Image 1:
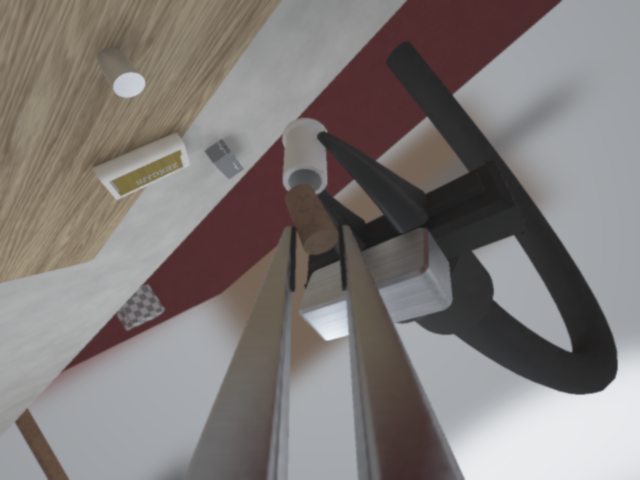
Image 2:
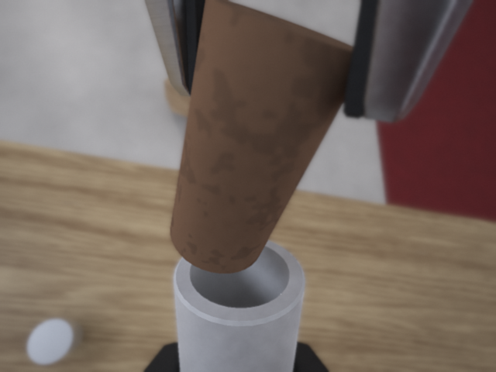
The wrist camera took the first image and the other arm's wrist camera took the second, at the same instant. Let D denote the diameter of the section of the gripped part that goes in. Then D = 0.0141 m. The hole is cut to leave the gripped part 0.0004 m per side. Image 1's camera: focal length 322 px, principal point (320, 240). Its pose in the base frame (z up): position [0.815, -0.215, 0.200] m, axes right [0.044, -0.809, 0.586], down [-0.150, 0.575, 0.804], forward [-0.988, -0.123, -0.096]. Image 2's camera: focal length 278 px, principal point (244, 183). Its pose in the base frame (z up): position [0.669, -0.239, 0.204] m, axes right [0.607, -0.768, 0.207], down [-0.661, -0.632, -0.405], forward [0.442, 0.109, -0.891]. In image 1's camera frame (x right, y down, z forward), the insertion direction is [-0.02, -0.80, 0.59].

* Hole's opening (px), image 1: (305, 181)
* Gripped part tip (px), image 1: (299, 195)
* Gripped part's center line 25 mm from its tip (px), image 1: (319, 238)
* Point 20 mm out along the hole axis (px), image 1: (304, 216)
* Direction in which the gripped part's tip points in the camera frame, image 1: [-0.35, -0.75, 0.56]
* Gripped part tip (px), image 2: (217, 233)
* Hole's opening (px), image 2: (239, 268)
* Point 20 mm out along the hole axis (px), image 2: (244, 138)
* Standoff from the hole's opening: 6.2 mm
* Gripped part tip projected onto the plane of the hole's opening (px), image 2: (217, 269)
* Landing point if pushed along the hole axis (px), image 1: (299, 185)

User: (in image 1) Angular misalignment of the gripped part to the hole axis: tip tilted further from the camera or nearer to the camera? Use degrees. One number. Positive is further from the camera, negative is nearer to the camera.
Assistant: +1

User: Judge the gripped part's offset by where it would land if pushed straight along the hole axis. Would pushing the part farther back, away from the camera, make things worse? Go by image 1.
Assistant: Yes

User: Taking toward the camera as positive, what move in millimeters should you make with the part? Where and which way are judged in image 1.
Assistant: 2.4 mm

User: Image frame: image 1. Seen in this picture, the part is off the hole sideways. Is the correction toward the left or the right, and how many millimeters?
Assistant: Toward the right, 2.3 mm

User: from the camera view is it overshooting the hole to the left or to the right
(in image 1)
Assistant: to the left

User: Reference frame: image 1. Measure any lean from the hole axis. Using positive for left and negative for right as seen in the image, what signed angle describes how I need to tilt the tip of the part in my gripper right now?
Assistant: -19°

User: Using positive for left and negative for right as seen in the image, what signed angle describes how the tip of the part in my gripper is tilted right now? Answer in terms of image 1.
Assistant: 19°
